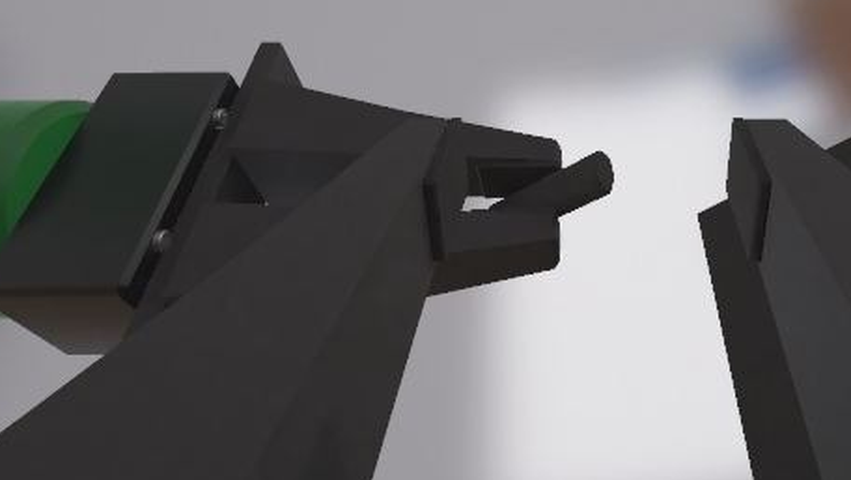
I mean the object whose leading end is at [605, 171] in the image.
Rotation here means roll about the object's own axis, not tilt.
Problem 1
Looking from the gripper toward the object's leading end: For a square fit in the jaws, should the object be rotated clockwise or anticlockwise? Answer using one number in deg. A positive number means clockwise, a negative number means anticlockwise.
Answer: 0.0
